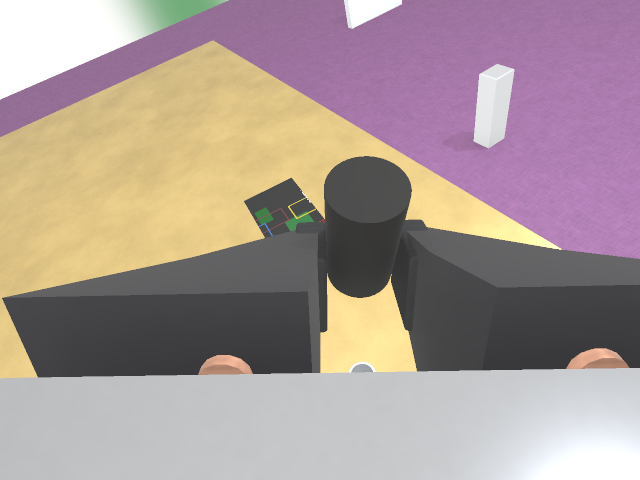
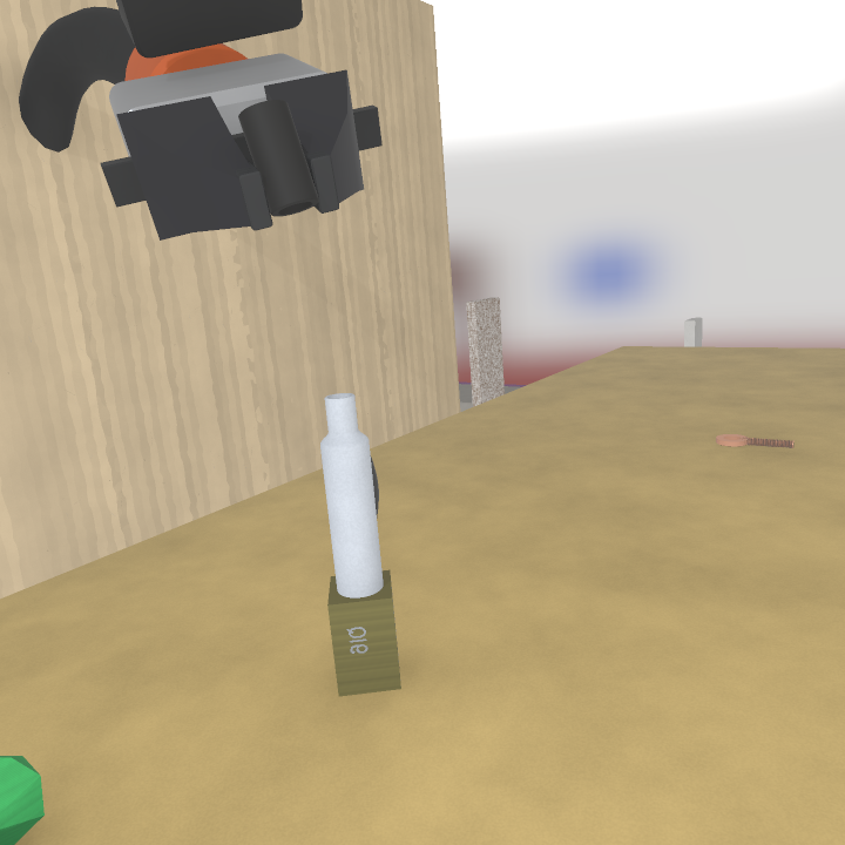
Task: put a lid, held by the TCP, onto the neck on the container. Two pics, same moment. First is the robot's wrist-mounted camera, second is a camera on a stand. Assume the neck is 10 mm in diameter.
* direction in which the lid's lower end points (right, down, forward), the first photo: [0.03, 0.55, 0.84]
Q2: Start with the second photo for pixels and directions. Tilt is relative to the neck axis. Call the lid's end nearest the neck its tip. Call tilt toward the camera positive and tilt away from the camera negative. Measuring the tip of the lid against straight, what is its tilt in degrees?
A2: +7°
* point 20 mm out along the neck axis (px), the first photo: [353, 349]
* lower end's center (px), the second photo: [295, 208]
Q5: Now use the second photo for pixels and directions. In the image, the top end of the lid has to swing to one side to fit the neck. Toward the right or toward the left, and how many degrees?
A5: Toward the right, 12°
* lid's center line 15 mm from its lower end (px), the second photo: [279, 160]
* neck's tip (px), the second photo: [339, 396]
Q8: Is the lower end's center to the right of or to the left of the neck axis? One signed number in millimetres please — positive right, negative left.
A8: -7.3
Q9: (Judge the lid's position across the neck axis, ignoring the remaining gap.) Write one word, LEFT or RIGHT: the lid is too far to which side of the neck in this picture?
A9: LEFT
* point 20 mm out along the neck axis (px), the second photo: [333, 336]
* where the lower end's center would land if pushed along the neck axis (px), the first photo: [383, 371]
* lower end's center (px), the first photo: [358, 268]
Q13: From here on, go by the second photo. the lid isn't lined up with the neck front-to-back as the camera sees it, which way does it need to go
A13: back, away from the camera
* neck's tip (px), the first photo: [362, 374]
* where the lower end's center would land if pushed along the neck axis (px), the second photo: [317, 399]
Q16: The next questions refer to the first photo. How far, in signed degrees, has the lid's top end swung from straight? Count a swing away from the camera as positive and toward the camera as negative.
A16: -11°
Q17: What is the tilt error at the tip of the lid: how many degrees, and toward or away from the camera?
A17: 11° away from the camera
